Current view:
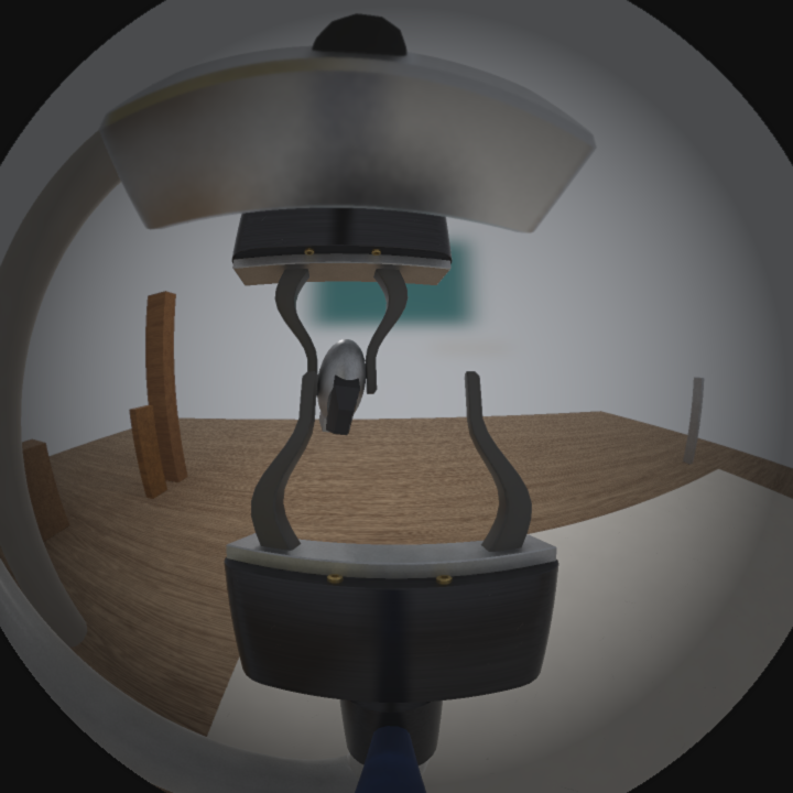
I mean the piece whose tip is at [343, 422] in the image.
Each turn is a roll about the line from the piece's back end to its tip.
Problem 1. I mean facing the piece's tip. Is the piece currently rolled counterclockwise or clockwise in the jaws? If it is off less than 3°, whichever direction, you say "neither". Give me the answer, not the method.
clockwise
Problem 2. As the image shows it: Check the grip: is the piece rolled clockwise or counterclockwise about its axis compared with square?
clockwise
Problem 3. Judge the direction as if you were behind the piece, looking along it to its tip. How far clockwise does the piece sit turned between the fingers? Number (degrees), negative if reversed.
-12
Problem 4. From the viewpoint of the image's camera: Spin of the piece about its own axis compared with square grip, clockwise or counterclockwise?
clockwise
